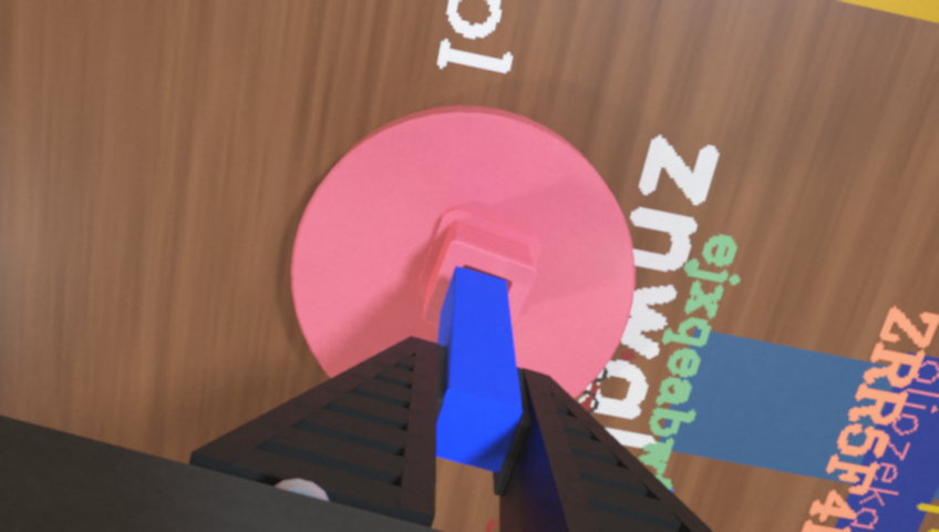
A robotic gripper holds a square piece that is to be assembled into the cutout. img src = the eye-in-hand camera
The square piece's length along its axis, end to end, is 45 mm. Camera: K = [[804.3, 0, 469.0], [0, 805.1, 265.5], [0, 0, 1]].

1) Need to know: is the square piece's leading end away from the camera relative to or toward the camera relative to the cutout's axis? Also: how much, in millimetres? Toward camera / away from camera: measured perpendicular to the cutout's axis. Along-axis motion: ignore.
3.0 mm toward
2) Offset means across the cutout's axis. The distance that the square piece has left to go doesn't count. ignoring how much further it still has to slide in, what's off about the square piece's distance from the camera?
it's too close
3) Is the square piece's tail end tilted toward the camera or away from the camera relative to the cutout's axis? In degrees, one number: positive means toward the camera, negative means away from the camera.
-0.5
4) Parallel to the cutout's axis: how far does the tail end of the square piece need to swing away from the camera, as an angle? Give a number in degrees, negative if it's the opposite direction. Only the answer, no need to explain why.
-0.5
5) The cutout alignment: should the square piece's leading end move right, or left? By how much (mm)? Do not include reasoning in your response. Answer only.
1.1 mm right
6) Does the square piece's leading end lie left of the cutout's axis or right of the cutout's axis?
left
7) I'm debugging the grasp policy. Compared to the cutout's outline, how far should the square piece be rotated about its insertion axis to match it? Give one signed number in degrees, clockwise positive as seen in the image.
3.3°
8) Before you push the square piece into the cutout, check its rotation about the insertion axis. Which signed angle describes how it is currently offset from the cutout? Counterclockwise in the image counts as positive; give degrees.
+3.3°
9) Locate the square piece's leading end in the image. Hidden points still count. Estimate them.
(473, 297)
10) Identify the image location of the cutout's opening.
(479, 295)
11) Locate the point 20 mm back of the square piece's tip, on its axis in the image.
(473, 345)
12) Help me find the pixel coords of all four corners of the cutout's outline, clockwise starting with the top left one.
(463, 263), (513, 281), (494, 327), (445, 310)
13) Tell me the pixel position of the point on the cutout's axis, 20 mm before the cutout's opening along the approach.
(480, 339)
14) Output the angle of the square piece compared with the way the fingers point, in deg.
0.5
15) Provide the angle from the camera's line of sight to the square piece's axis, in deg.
21.2
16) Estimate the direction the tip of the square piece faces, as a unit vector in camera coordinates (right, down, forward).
[0.00, -0.32, 0.95]
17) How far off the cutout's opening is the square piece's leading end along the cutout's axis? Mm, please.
8.7 mm
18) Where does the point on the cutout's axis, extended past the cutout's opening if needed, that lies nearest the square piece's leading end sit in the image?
(479, 313)
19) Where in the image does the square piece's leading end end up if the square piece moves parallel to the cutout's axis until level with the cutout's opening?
(473, 281)
